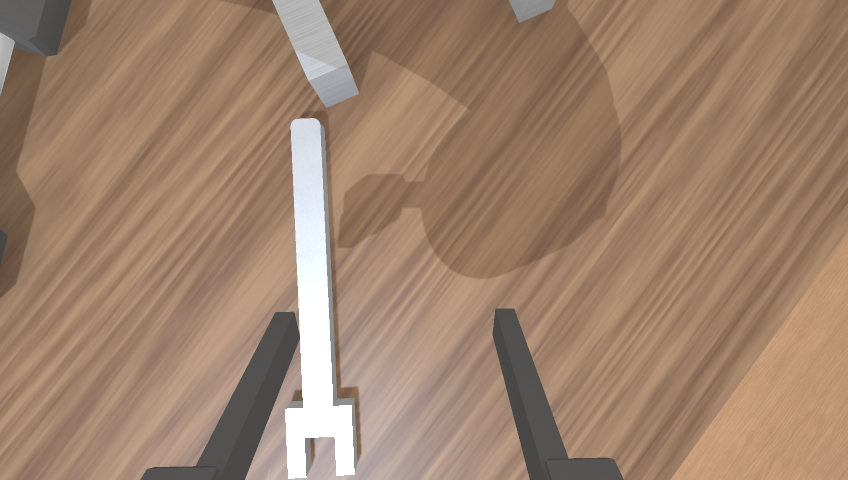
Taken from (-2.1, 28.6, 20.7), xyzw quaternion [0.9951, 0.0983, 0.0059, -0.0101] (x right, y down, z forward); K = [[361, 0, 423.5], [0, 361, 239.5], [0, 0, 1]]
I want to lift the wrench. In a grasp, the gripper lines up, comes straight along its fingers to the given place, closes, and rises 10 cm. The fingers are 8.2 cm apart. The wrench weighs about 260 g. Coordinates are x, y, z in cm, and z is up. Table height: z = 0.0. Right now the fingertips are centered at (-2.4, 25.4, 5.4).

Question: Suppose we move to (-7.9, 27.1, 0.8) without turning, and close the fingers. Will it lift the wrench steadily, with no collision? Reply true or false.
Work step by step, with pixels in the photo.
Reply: Open fingertips: (232, 253) and (383, 252)
Their height above the table: 0.8 cm
Way in: clear.
The fingers overlap it by 0.6 cm from their tips.
Width at the pads: 1.6 cm
Once gripped, the pads press on it about 5° from head-on.
Weight: about 260 g
Center of mass: (316, 311)
The pads can hold that.
Answer: true

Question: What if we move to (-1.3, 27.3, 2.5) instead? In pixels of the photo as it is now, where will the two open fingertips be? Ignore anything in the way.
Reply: (345, 277) and (509, 275)

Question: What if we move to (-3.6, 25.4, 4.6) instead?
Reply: (277, 312) and (463, 310)

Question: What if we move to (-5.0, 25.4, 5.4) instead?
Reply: (237, 310) and (432, 307)

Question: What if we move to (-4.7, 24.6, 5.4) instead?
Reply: (239, 329) and (435, 326)
